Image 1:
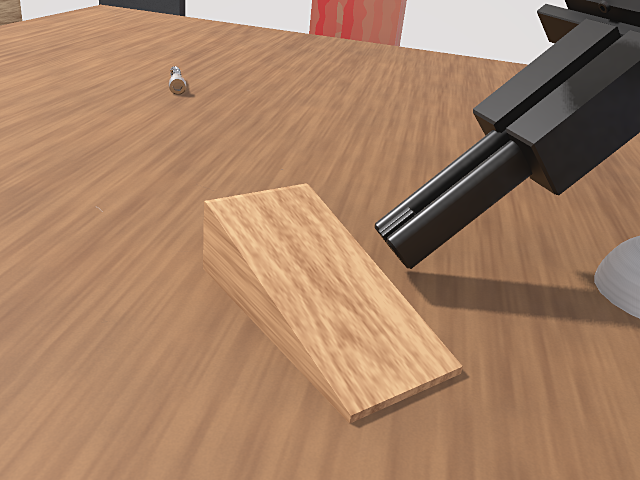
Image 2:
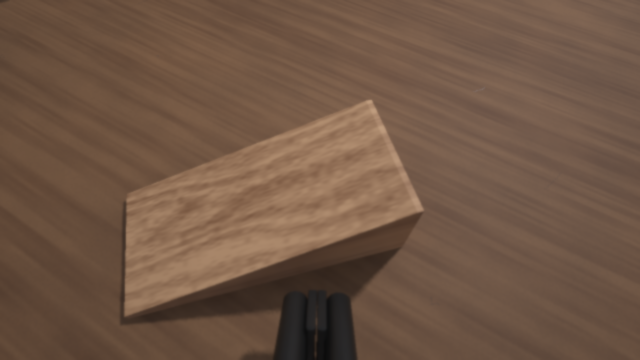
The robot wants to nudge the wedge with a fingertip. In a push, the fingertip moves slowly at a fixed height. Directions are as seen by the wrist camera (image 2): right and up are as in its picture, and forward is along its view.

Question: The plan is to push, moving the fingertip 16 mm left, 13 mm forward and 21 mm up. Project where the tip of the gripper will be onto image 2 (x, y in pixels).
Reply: (267, 235)

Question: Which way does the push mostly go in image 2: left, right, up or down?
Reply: up

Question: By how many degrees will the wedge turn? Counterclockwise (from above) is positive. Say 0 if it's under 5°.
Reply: -15

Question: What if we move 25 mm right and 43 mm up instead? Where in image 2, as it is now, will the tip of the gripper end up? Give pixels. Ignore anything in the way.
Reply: (402, 164)

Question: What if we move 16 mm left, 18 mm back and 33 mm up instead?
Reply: (247, 204)
